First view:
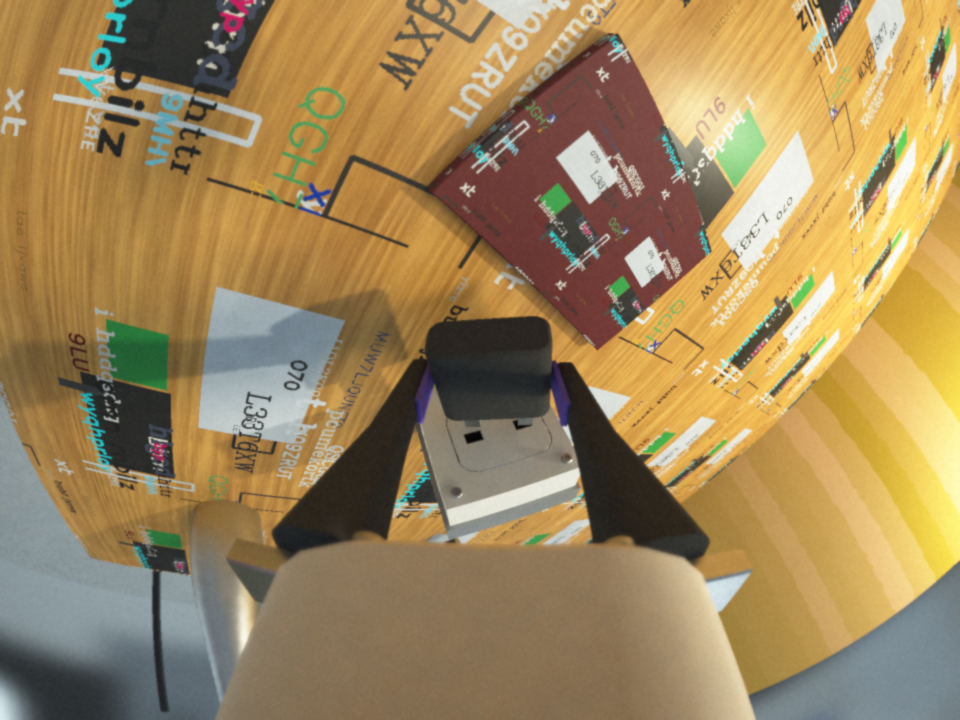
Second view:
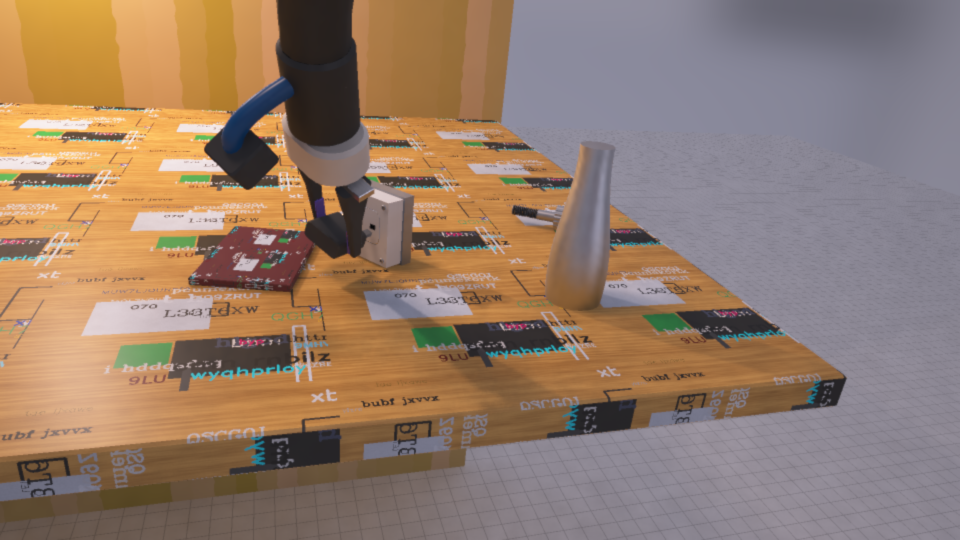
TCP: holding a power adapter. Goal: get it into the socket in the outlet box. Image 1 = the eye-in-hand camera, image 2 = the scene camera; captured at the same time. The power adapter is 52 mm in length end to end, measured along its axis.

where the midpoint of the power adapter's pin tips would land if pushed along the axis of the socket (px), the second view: [363, 224]
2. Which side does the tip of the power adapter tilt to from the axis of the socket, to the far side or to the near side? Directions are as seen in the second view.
far side
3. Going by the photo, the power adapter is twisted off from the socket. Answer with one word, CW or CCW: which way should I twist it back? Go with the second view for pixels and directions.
CCW
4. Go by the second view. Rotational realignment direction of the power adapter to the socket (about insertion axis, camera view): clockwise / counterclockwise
counterclockwise
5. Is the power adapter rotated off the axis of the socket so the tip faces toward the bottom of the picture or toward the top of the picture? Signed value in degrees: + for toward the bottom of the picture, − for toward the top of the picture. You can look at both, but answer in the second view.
-3
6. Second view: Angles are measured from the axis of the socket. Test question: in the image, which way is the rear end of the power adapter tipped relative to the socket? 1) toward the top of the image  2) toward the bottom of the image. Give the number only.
2
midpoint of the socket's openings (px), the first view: [498, 430]
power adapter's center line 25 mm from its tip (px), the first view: [494, 386]
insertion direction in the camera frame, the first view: [0.00, 0.70, 0.72]
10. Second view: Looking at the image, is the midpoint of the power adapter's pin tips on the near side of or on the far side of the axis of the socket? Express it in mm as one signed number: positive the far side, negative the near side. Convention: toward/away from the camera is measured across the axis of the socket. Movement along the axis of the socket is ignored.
2
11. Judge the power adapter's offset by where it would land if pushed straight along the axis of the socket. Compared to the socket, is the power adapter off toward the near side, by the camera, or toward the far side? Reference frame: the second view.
Toward the far side, 2 mm.
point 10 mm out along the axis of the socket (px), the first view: [499, 416]
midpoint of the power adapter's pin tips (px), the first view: [499, 422]
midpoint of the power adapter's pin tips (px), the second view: [361, 225]
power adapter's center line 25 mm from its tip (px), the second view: [342, 232]
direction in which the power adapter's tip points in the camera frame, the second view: [0.54, -0.29, 0.79]
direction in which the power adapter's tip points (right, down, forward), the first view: [0.11, 0.67, 0.74]
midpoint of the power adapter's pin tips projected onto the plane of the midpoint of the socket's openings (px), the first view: [499, 426]
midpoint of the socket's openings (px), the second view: [364, 223]
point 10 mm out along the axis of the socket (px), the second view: [356, 225]
